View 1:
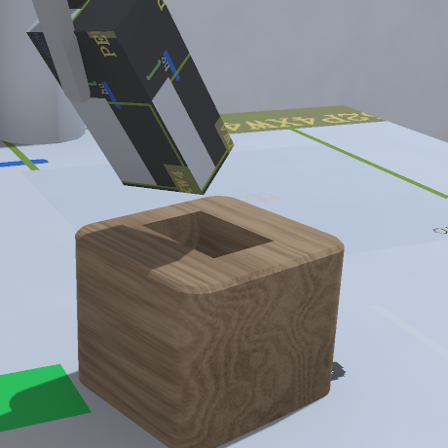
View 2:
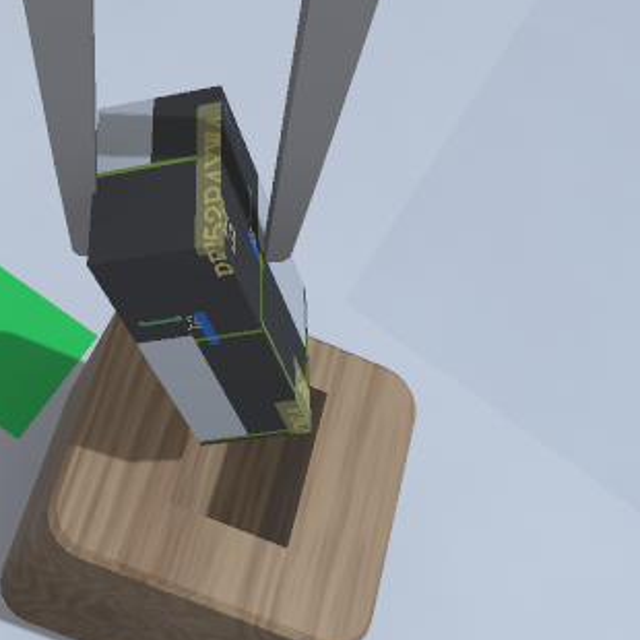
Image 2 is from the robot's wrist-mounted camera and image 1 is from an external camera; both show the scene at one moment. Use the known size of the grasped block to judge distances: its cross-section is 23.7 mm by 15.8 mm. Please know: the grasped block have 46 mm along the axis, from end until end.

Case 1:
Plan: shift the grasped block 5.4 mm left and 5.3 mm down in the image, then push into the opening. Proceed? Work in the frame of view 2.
Not yet. That move goes the wrong way. Tilt the grasped block's top 34 degrees right and 6 degrees down in the image, pivoting on its bottom. Turn it 16 degrees clockwise, as seen from its top. Shift the grasped block 5.4 mm right and 5.3 mm down in the image. Then slide it straight in.

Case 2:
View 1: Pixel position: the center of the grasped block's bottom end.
(178, 165)

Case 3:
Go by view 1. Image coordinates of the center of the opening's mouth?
(206, 232)

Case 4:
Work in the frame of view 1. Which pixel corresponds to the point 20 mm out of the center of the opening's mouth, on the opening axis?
(209, 153)

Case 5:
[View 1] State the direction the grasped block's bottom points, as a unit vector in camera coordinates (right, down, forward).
[0.37, 0.62, 0.69]

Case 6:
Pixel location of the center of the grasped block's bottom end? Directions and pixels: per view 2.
(254, 365)

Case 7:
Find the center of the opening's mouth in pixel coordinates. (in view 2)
(251, 445)

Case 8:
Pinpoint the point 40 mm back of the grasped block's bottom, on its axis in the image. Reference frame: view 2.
(170, 201)

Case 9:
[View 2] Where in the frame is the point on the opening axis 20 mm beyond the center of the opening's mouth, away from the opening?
(297, 397)

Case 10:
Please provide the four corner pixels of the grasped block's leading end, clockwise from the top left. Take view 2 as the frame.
(203, 305), (305, 289), (311, 431), (201, 445)

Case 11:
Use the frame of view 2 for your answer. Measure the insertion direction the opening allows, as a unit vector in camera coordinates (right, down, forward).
[-0.31, 0.44, 0.84]

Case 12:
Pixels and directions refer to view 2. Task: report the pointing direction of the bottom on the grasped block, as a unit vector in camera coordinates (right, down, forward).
[0.27, 0.54, 0.80]

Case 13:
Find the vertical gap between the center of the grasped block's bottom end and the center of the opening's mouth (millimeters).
17.2 mm

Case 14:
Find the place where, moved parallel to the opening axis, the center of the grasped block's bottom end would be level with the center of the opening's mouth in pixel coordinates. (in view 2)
(218, 409)

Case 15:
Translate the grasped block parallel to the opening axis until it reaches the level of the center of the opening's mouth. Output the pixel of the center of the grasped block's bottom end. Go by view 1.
(176, 234)
